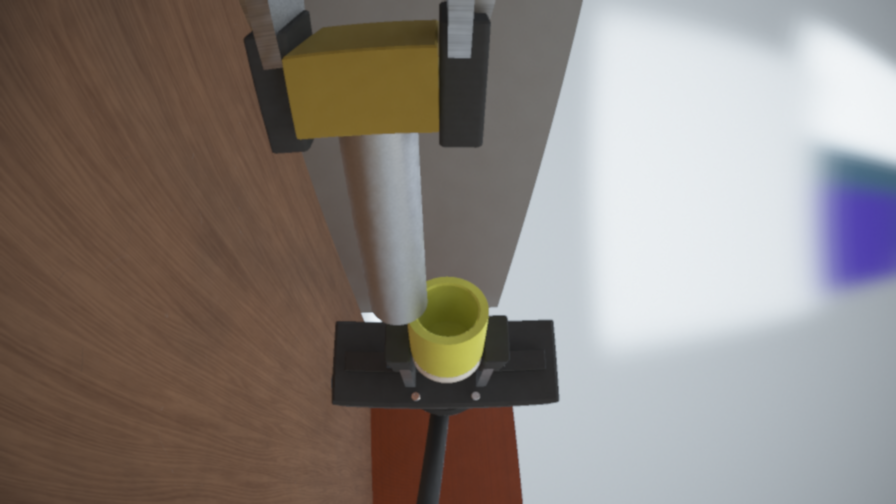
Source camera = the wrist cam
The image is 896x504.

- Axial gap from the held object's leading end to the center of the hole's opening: 0.2 cm
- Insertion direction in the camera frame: [-0.01, 0.67, 0.74]
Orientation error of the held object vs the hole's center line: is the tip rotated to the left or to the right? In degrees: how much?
0°
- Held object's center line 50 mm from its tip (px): (384, 189)
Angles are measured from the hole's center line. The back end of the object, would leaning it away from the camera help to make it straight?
No
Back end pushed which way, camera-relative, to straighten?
Toward the camera.
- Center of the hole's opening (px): (447, 308)
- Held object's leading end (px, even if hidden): (399, 305)
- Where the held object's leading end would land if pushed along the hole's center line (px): (399, 309)
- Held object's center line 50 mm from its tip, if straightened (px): (385, 199)
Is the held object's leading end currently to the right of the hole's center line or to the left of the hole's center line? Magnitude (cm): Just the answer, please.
Left, 1.7 cm
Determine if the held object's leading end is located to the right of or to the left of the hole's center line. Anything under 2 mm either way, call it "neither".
Left
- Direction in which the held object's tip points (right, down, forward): [0.00, 0.74, 0.67]
